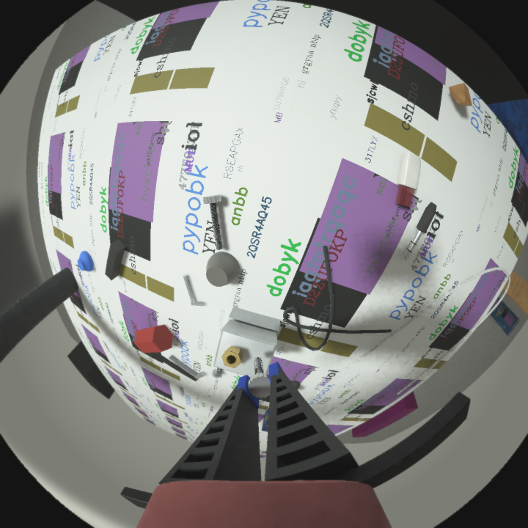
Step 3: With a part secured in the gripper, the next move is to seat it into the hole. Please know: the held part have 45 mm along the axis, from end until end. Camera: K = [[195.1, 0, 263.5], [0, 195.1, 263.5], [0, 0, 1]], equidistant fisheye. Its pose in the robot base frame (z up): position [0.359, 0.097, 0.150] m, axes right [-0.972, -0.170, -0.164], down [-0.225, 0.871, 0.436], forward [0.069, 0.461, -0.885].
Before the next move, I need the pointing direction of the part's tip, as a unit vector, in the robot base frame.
[0.11, 0.59, -0.80]

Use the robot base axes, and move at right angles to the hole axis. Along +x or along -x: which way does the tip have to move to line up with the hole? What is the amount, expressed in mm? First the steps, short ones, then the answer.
Move right ≈ -19.4 mm, along [-1.00, 0.06, 0.01]
Move farther from the camera ≈ 6.7 mm, along [0.06, 0.86, 0.50]
x: -19.4 × -1.0 + 6.7 × 0.06 = 19.8 mm
=> 19.8 mm +x

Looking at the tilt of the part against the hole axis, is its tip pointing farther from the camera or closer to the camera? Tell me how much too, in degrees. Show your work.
Tip at (257, 360)
30 mm back along its center line: (260, 376)
If it were straight, that would be at (254, 379)
The difference has a component of 4.5 px closer to the camera
At about 1.34 px/mm, that's 4.5 / 1.34 = 3.4 mm
Its back end leans asin(3.4 / 30) = 7° that way, so its tip points farther from the camera
=> 7° farther

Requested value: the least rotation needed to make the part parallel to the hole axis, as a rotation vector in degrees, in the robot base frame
[-6, 4, 2]

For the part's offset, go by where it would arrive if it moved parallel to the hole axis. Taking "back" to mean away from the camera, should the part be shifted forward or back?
back

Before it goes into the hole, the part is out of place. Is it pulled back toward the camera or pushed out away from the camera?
Pulled back

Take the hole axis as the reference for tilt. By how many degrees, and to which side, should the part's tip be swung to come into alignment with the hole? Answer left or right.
4 degrees, right

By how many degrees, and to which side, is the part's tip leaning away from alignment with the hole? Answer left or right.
4 degrees, left

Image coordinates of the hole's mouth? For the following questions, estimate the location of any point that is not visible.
(231, 359)

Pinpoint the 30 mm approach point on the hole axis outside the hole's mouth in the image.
(222, 378)

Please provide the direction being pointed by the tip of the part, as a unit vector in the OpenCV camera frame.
[-0.07, 0.14, 0.99]

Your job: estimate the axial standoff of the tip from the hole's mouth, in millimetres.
0.5

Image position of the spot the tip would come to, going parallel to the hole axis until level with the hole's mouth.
(257, 360)

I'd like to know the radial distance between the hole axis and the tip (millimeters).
20.5
